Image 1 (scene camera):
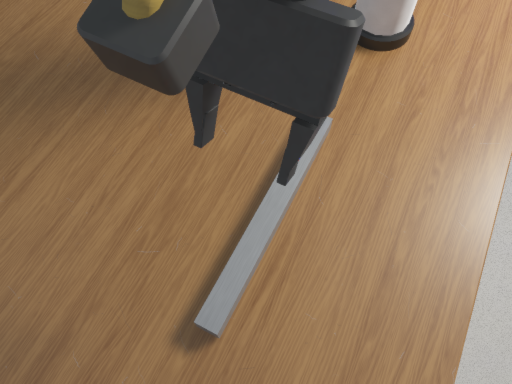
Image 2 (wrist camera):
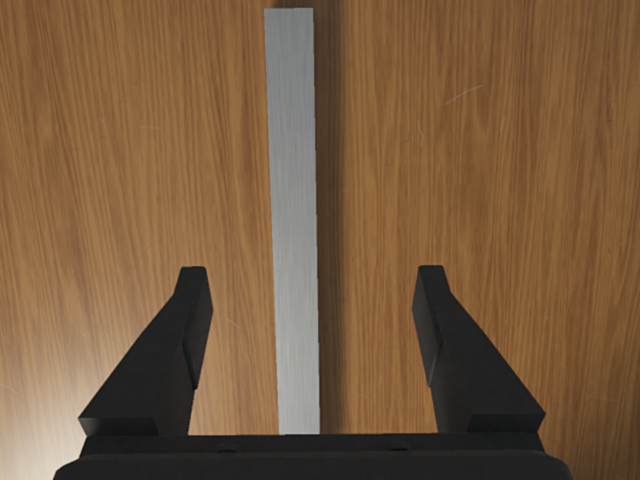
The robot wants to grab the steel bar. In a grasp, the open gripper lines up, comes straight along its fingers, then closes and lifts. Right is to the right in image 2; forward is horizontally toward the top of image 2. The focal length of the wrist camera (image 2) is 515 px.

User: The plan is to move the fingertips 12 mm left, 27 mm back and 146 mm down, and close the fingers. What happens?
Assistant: It's held firmly, and lifts cleanly.

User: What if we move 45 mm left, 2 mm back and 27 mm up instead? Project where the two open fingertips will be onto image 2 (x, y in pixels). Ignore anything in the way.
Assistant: (12, 332) and (258, 330)
